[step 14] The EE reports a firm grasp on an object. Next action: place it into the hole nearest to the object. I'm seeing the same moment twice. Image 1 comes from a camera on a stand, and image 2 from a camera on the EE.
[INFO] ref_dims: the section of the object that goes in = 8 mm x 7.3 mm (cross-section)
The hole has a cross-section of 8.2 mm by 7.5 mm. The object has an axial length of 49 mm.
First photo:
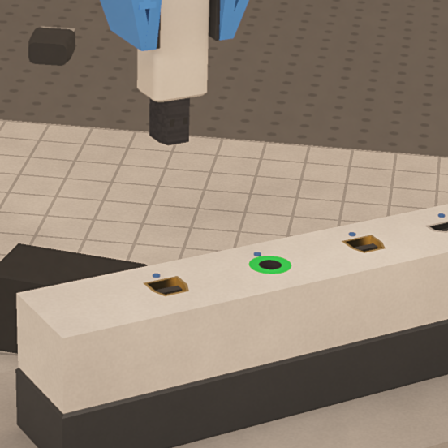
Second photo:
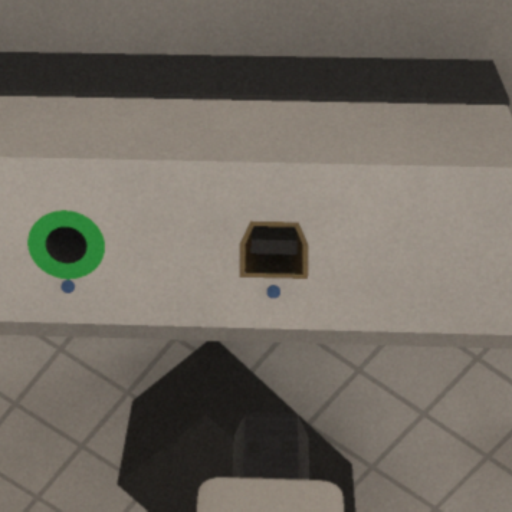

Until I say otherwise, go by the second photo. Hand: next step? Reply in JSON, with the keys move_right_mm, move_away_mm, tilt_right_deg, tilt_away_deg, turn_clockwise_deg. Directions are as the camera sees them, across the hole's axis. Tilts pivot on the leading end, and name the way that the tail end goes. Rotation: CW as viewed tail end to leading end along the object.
{"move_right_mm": 0.0, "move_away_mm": 0.1, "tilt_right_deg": 0, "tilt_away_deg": 0, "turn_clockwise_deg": 0}
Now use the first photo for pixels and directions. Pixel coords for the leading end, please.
(171, 139)
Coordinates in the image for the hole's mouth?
(168, 286)
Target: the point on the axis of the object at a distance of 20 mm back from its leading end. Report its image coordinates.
(172, 59)
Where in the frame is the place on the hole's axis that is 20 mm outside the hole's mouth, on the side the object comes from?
(169, 213)
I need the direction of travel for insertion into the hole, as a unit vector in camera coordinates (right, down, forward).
[-0.07, 0.89, 0.45]
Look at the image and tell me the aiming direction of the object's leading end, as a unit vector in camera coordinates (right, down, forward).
[-0.07, 0.89, 0.45]
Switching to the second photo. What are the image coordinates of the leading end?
(271, 439)
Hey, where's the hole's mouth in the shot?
(274, 250)
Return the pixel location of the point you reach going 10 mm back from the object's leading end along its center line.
(270, 506)
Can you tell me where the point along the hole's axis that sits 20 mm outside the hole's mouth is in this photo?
(272, 335)
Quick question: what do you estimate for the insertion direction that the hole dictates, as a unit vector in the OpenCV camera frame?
[0.05, -0.30, 0.95]
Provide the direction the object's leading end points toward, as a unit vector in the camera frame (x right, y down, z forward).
[0.05, -0.30, 0.95]
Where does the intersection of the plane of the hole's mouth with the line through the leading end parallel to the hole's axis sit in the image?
(274, 249)
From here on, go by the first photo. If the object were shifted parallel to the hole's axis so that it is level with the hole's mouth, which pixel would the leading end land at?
(168, 286)
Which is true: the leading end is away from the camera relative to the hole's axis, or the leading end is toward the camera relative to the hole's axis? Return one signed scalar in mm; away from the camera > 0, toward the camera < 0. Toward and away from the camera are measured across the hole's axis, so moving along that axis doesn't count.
-0.1
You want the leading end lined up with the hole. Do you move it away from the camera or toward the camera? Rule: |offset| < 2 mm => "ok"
ok
